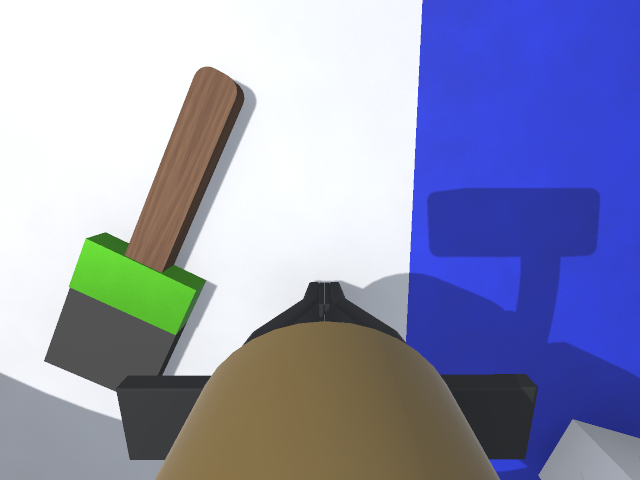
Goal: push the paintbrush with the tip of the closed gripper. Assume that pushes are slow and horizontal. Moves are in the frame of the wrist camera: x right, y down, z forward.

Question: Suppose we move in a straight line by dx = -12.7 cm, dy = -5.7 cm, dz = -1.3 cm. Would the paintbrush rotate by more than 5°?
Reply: Yes.

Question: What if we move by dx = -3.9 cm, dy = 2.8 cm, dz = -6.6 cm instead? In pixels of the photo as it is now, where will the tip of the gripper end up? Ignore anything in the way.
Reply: (189, 450)

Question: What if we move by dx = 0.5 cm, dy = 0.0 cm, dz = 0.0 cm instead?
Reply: (334, 303)
